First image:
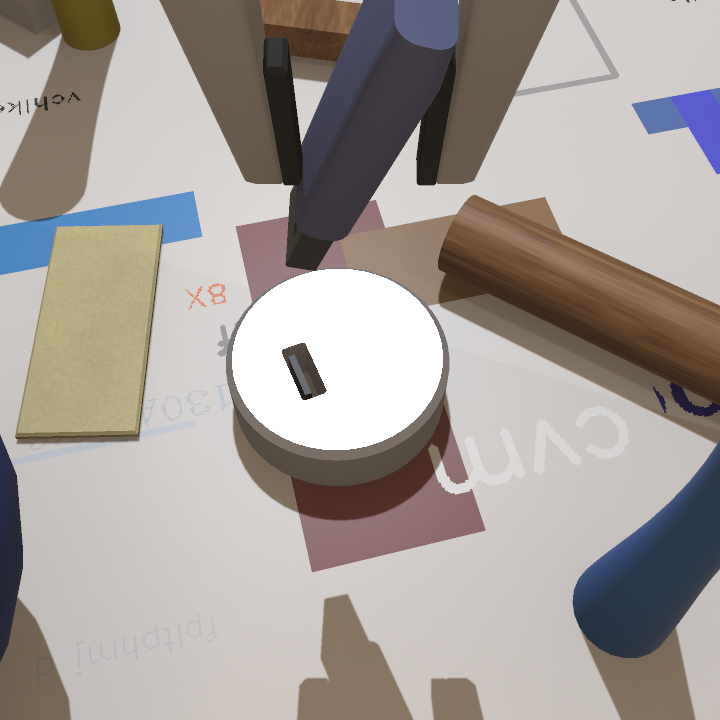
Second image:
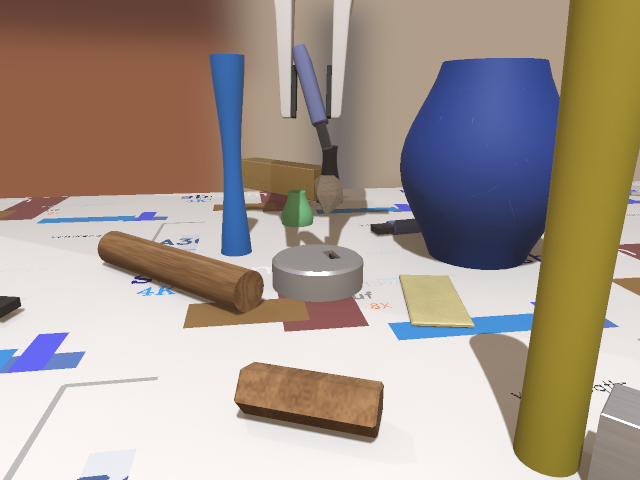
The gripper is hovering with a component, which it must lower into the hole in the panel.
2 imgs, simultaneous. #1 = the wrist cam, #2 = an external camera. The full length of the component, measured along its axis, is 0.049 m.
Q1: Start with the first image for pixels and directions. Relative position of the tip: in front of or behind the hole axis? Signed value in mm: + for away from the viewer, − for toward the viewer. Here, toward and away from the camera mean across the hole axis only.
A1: -7.3
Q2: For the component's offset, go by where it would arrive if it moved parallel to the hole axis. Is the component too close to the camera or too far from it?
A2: Too close
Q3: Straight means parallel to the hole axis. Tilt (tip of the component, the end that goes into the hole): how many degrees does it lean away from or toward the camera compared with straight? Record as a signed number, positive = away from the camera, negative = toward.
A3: 13°
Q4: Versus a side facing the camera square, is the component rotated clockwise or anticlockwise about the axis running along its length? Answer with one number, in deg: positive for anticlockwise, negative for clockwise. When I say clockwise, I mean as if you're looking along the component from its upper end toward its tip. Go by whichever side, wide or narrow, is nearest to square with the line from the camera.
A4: 21
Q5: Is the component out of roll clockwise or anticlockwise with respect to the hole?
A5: clockwise
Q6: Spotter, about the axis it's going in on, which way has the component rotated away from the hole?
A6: Clockwise
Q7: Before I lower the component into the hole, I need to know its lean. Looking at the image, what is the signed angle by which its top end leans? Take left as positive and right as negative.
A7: -16°
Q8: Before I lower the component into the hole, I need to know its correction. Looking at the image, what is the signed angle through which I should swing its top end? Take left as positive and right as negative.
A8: 16°
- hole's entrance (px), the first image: (303, 370)
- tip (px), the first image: (302, 231)
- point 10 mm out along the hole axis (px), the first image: (300, 344)
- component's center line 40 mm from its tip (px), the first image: (393, 56)
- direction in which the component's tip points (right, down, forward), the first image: [-0.29, 0.31, 0.90]
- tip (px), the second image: (327, 148)
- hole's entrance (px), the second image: (331, 254)
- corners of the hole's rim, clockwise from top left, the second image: (322, 251), (332, 250), (340, 258), (330, 259)
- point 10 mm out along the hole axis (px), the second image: (331, 235)
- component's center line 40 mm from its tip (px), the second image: (304, 67)
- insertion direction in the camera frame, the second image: [0.00, 0.96, 0.28]
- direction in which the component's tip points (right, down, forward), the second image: [0.27, 0.96, 0.06]
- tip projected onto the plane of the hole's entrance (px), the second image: (326, 250)
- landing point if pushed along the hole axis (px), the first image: (317, 402)
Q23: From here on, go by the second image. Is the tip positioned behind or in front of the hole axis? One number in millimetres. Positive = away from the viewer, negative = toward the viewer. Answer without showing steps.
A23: 7.2
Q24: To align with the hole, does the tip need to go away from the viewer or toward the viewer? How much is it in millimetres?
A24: toward, 7.2 mm
